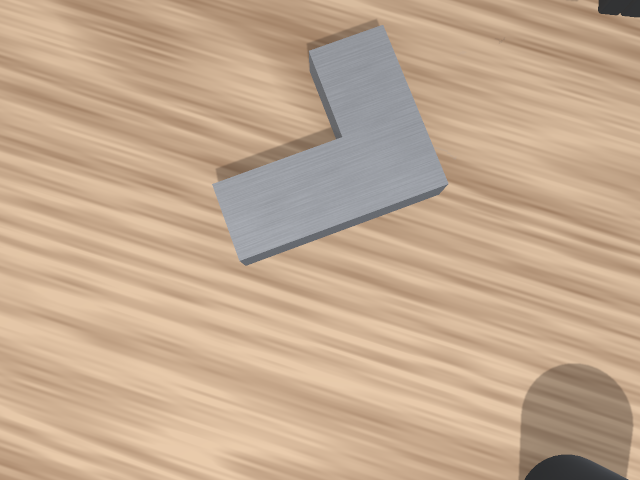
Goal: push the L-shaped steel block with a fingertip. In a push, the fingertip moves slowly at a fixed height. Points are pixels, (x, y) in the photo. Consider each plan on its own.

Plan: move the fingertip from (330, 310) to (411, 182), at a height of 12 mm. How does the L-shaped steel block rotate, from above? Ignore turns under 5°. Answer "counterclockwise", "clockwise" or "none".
counterclockwise

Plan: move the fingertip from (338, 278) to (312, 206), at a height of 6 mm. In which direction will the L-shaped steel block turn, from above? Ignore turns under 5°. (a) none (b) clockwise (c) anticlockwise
b

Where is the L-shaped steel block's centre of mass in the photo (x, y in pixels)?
(339, 158)

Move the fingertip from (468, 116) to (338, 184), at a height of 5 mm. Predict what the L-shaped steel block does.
It slides, and turns clockwise by about 25° (seen from above).

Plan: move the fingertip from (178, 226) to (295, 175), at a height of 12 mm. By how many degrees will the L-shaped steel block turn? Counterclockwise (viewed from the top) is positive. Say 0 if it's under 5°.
0

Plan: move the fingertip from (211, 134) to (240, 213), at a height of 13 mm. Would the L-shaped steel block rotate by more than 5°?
Yes.
